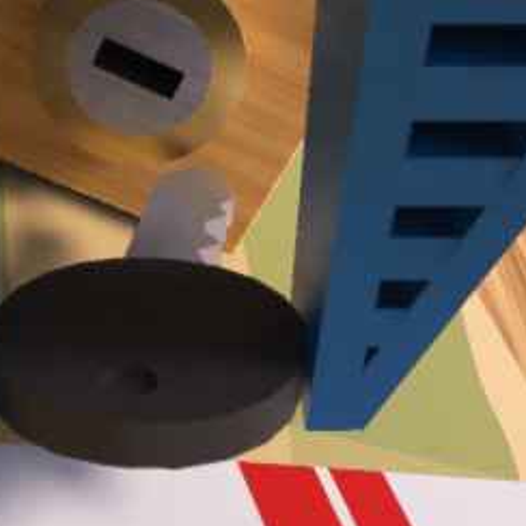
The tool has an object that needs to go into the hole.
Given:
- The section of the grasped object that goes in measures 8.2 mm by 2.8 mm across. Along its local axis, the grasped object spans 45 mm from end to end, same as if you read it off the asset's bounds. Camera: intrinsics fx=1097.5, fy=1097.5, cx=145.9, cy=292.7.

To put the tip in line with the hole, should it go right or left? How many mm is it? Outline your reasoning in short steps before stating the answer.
Tip at (203, 180), hole at (138, 69)
Gap along the axis ≈ 2.3 mm
Pushed straight in, it lands at (204, 169)
Its miss has a component of 71.8 px right
Scale that way ≈ 10.01 px/mm
Offset = 71.8 / 10.01 = 7.2 mm
Final answer: Left, 7.2 mm

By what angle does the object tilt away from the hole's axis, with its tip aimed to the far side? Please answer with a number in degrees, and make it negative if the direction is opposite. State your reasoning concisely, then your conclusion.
If it were straight, the object would be seen about 30° from end-on
It's seen about 24° from end-on
Its rear end leans 30 - 24 = 6° to the near side, so its tip points to the far side
Final answer: 6

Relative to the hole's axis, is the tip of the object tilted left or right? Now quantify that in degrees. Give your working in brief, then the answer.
Tip at (203, 180)
30 mm back along its center line: (153, 328)
If it were straight, that would be at (201, 370)
The difference has a component of 50.9 px left
At about 12.8 px/mm, that's 50.9 / 12.8 = 4.0 mm
Its rear end leans asin(4.0 / 30) = 8° that way, so its tip points right
Final answer: Right, 8°

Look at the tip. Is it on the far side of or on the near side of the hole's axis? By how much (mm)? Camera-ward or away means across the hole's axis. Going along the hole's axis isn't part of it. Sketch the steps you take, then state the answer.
Tip at (203, 180), hole at (138, 69)
Gap along the axis ≈ 2.3 mm
Pushed straight in, it lands at (204, 169)
Its miss has a component of 96.2 px to the far side
Scale that way ≈ 9.04 px/mm
Offset = 96.2 / 9.04 = 10.6 mm
Final answer: Far side, 10.6 mm

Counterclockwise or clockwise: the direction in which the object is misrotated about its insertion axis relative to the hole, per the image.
counterclockwise

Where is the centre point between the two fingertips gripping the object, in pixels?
(146, 374)

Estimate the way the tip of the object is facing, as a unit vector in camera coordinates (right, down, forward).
[0.17, -0.47, 0.86]
